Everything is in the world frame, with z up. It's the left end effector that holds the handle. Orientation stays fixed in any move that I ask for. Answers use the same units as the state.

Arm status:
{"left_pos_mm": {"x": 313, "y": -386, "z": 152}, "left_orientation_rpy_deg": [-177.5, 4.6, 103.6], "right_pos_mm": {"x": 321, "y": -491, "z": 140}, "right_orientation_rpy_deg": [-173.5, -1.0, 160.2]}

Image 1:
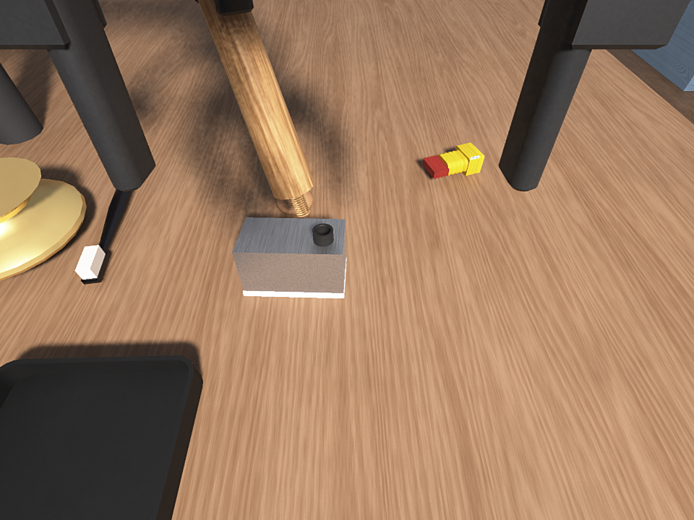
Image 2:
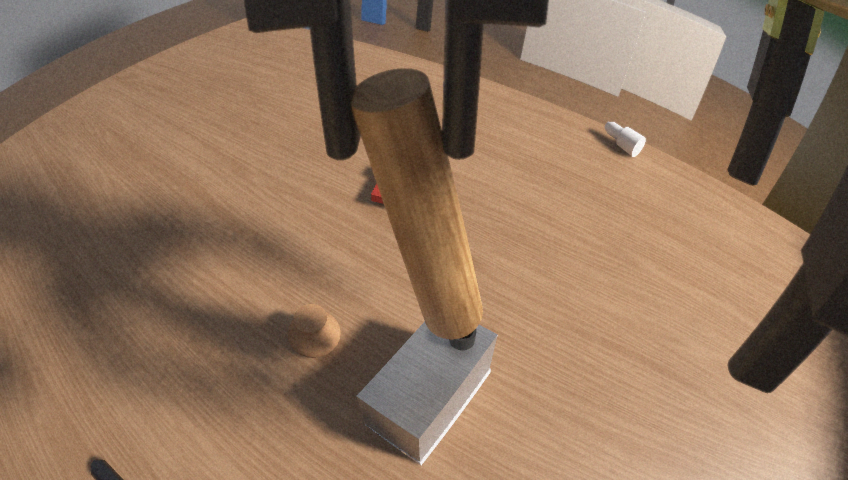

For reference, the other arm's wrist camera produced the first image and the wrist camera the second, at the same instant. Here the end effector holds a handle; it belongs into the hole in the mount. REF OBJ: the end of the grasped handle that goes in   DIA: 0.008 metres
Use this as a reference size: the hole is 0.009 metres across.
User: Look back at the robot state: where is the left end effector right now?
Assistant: {"x": 313, "y": -386, "z": 152}
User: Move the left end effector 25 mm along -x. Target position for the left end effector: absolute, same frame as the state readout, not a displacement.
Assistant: {"x": 288, "y": -386, "z": 152}
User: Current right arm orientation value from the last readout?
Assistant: [-173.5, -1.0, 160.2]
